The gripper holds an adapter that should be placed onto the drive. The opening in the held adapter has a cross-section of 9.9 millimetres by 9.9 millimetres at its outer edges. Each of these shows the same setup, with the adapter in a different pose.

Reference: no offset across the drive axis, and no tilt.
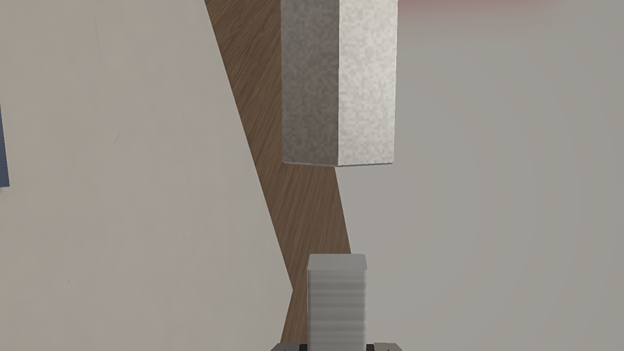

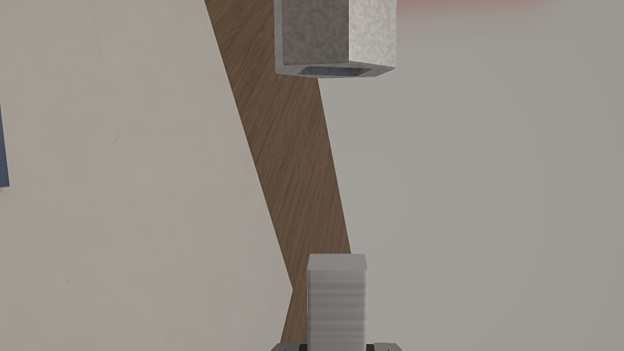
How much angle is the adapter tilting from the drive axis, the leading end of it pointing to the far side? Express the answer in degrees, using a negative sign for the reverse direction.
-4

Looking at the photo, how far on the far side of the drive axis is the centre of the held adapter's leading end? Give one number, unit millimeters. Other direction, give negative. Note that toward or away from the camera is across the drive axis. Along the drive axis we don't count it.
-1.2
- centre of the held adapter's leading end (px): (333, 71)
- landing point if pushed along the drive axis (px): (332, 263)

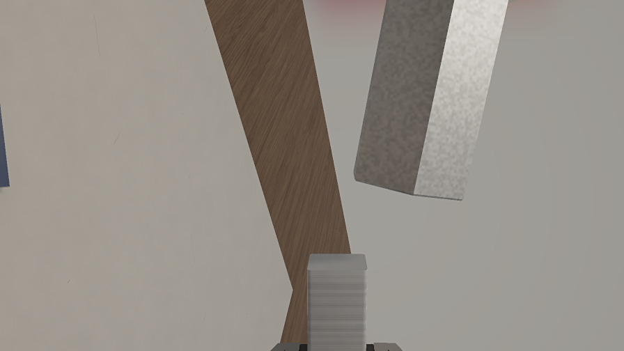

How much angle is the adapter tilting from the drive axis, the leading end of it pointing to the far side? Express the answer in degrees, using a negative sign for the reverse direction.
-1

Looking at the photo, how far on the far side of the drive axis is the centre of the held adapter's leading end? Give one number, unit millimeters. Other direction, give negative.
-0.7
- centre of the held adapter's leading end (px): (405, 186)
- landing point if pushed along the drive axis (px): (402, 264)

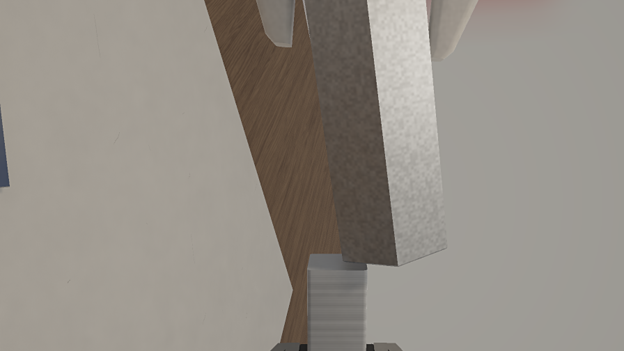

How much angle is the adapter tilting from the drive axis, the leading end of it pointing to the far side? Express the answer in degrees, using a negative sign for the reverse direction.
+6

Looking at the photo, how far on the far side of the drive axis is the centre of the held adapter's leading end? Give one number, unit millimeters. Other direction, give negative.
+1.9
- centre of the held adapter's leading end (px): (392, 245)
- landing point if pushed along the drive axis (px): (392, 259)
